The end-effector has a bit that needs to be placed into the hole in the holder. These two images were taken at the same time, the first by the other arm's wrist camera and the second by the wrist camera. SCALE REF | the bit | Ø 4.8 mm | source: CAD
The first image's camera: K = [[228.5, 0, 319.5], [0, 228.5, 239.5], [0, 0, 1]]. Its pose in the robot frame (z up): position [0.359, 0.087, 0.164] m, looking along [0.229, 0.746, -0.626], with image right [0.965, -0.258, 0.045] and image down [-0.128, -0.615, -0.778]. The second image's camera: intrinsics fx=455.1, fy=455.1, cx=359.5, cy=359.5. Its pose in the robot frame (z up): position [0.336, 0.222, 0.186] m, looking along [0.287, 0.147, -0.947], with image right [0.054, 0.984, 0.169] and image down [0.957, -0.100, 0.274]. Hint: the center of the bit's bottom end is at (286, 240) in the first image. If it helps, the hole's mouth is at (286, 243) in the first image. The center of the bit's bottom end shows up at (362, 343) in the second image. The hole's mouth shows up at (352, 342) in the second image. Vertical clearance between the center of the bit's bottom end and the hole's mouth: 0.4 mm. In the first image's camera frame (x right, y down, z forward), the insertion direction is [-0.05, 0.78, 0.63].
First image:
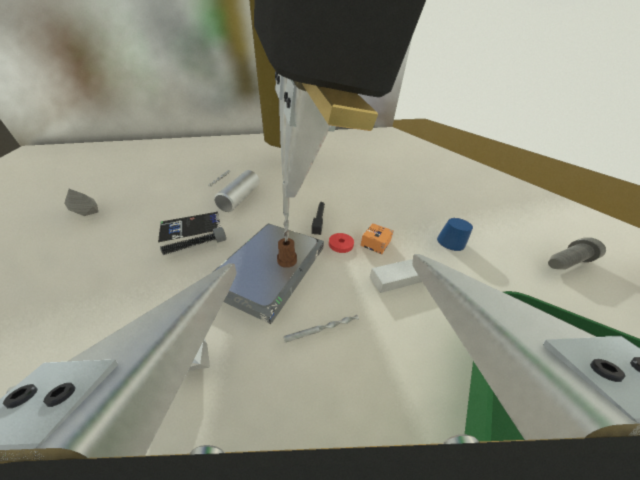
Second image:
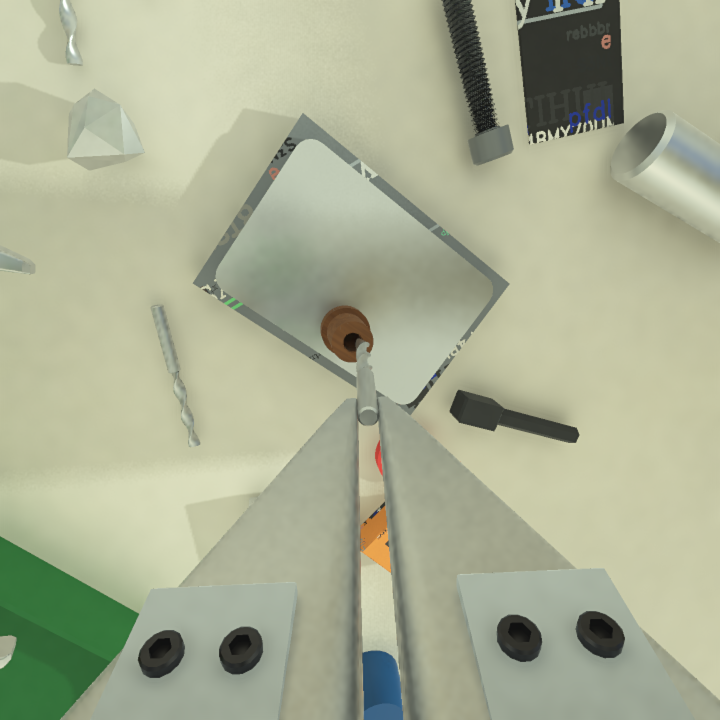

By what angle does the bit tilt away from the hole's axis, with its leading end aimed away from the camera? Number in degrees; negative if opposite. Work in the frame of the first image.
9

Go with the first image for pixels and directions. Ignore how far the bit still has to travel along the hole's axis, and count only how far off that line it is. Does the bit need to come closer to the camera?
Yes.

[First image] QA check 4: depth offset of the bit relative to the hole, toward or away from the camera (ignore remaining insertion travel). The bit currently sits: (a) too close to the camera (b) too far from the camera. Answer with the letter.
b

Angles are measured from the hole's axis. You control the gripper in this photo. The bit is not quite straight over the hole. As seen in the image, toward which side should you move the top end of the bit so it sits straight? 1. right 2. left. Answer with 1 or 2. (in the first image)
2

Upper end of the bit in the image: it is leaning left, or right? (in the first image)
right
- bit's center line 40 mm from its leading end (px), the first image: (286, 204)
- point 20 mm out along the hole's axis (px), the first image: (285, 224)
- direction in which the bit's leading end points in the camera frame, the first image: [-0.11, 0.68, 0.73]
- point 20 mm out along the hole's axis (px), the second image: (362, 357)
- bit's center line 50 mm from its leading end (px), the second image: (366, 399)
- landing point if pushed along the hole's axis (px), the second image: (362, 342)
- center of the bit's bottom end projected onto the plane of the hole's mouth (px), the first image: (286, 240)
